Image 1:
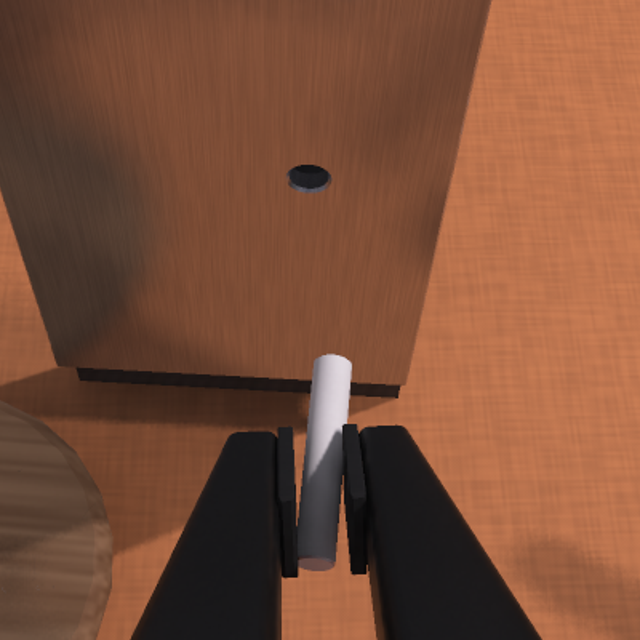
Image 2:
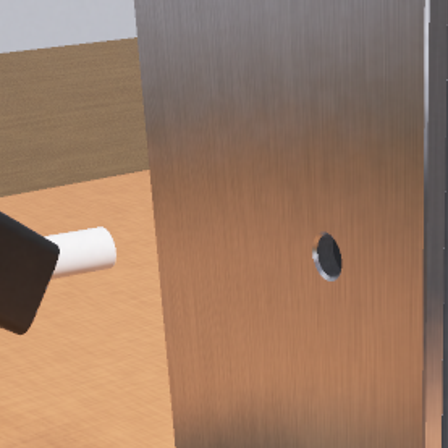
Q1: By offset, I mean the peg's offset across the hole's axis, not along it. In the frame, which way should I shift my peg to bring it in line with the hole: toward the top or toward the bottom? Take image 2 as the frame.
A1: bottom

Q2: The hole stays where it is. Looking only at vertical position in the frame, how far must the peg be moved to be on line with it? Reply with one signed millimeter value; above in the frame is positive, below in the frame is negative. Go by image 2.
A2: -7.7 mm

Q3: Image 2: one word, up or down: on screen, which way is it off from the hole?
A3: up

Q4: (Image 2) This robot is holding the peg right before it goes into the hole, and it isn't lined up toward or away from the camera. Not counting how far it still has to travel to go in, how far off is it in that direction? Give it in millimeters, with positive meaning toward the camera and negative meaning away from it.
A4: +8.2 mm

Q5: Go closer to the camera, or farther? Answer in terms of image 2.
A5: Farther.
